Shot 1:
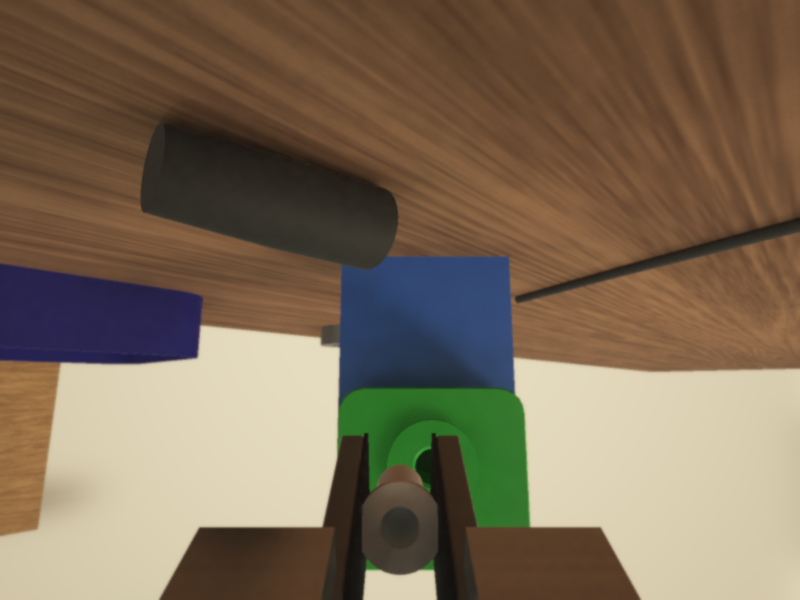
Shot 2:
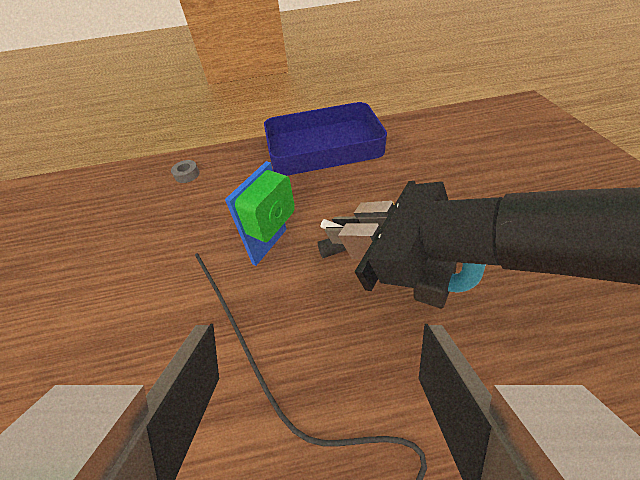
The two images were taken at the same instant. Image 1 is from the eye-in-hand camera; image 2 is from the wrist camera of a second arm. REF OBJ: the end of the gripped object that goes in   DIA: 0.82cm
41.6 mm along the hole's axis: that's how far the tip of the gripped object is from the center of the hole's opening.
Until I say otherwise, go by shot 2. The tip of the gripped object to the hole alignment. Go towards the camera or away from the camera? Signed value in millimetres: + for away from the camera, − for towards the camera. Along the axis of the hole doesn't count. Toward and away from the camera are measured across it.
-7.4
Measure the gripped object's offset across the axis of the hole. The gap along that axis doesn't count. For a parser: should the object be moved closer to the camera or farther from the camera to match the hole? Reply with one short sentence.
It should be moved closer to the camera.
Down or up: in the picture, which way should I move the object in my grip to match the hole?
down
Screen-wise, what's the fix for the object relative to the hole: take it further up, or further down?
Take it further down on the screen.
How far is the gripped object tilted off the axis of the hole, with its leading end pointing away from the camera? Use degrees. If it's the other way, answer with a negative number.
0
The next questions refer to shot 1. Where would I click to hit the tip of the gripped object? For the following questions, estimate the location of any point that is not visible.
[400, 488]
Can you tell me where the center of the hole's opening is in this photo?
[432, 467]
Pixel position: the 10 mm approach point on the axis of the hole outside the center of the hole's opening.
[435, 473]
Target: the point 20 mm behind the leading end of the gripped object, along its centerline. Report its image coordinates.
[400, 519]
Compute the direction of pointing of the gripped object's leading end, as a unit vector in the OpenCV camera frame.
[0.00, 0.19, 0.98]
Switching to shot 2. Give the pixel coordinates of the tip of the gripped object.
[323, 223]
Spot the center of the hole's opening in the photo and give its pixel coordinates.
[278, 212]
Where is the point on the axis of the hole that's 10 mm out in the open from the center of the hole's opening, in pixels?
[287, 216]
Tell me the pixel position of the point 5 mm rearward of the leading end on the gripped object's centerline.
[327, 225]
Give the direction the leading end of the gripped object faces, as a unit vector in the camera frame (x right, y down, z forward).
[-0.86, -0.35, 0.37]
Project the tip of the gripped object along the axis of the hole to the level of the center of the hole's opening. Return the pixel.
[284, 208]
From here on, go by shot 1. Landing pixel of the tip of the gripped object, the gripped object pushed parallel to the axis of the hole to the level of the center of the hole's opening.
[400, 455]
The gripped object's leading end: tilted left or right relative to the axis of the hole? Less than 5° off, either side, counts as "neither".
neither
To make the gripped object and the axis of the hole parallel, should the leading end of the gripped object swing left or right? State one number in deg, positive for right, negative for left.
0
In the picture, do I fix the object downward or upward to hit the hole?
Fix it downward in the picture.
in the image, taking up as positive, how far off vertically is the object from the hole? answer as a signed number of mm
+2.8 mm
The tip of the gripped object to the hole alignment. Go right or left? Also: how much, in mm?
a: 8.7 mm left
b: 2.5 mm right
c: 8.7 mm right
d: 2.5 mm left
c
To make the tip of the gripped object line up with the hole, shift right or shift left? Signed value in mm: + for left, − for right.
-8.7
